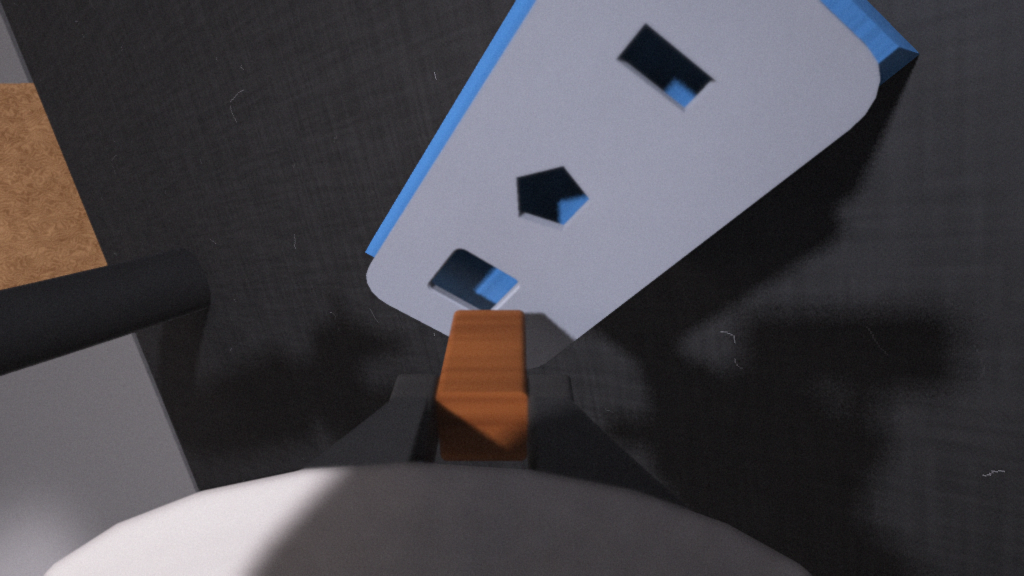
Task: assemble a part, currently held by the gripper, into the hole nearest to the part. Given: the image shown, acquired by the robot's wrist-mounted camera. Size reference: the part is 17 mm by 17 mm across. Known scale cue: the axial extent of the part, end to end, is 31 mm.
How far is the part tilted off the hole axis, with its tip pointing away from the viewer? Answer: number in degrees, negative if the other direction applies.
20

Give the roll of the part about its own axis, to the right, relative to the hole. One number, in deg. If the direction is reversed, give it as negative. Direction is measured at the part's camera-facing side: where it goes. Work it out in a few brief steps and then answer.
Across its tip, its midline runs from [455, 340] to [524, 340]
Matched to the hole, that would run from [460, 323] to [518, 357]
So it's rolled about 34° to the left
Answer: -34

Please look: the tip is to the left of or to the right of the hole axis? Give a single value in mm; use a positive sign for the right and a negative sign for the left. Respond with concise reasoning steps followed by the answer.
Tip at [490, 340], hole at [472, 285]
Gap along the axis ≈ 11.8 mm
Pushed straight in, it lands at [499, 305]
Its miss has a component of 30.6 px to the right
Scale that way ≈ 3.9 px/mm
Offset = 30.6 / 3.9 = 7.8 mm
Answer: 7.8

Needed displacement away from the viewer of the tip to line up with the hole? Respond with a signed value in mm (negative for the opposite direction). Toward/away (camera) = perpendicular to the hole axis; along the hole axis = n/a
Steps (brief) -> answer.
Tip at [490, 340], hole at [472, 285]
Gap along the axis ≈ 11.8 mm
Pushed straight in, it lands at [499, 305]
Its miss has a component of 12.0 px away from the viewer
Scale that way ≈ 2.64 px/mm
Offset = 12.0 / 2.64 = 4.5 mm
Answer: -4.5

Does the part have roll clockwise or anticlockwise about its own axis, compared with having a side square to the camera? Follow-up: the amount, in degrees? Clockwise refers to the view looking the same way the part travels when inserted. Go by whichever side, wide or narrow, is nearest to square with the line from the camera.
Anticlockwise, 5 deg

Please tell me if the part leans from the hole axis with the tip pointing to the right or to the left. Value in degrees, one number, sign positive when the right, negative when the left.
-4

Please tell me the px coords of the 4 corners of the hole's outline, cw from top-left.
[458, 247], [521, 283], [485, 319], [427, 287]

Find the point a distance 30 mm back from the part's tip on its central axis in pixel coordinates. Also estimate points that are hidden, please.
[483, 423]

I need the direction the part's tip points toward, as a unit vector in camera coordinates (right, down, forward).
[0.00, -0.45, 0.89]

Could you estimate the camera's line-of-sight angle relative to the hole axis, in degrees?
47 deg
